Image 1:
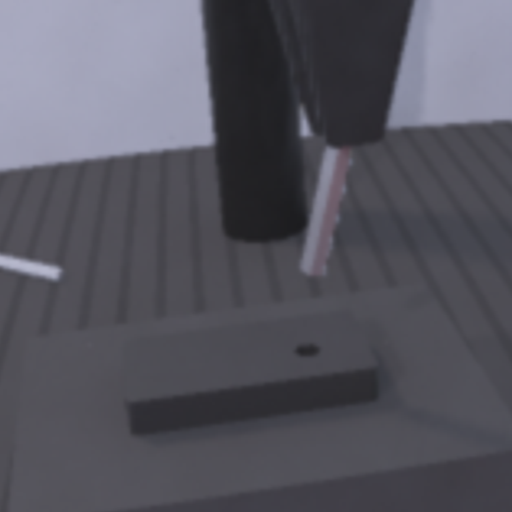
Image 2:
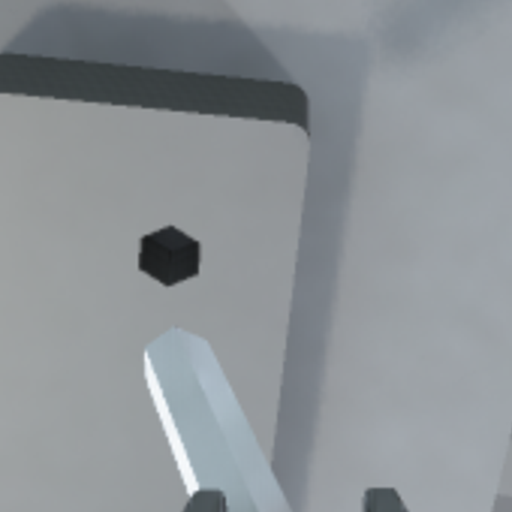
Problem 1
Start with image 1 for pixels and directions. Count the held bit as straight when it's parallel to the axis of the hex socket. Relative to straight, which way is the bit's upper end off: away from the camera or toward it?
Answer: Its upper end is off toward the camera.
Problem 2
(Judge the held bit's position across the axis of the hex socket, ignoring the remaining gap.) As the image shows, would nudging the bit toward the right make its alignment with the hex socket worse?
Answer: Yes
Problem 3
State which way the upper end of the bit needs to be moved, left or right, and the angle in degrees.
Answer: Left, 13 degrees
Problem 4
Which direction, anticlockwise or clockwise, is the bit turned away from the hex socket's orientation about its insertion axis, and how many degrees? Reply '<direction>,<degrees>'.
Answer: anticlockwise,7
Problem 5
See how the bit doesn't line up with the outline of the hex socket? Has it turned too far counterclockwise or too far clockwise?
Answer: counterclockwise
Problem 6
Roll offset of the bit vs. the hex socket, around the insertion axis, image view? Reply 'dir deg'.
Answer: ccw 7
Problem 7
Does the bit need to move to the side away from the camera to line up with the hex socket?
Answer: Yes
